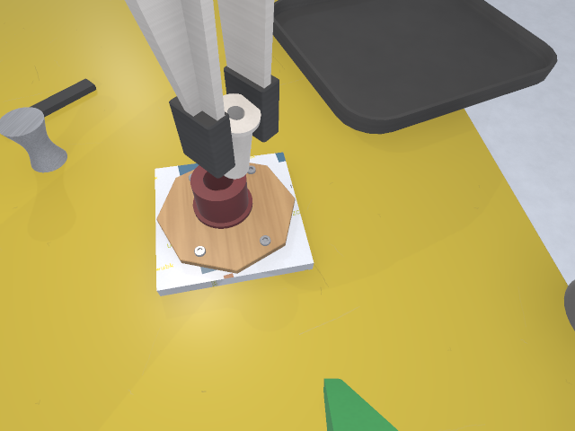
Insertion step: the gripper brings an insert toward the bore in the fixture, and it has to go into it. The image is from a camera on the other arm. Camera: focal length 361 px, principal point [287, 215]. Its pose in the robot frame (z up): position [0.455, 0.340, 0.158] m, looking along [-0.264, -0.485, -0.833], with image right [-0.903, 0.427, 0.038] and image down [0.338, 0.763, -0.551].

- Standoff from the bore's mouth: 18.1 mm

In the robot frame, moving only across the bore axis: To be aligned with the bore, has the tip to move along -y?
Yes

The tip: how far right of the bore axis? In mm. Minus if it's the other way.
+7.3

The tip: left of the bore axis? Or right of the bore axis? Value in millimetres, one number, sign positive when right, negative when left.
+7.3

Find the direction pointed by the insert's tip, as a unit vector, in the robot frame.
[0.04, -0.19, -0.98]
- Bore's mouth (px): [218, 178]

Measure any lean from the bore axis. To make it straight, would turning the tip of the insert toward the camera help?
Yes

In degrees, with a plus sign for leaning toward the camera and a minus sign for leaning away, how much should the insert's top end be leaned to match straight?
-10.3°
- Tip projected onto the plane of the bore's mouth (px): [237, 193]
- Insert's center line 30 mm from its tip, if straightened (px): [226, 105]

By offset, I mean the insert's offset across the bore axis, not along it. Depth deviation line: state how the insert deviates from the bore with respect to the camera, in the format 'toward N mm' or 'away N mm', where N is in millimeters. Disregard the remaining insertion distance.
toward 9.9 mm

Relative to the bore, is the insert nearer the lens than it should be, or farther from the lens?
Nearer
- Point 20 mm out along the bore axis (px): [212, 147]

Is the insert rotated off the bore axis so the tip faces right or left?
Left

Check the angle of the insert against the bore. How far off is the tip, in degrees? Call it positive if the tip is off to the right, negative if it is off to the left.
-4.5°
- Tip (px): [234, 166]

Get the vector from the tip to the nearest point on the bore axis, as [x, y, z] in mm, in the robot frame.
[4.9, -11.3, 0.0]
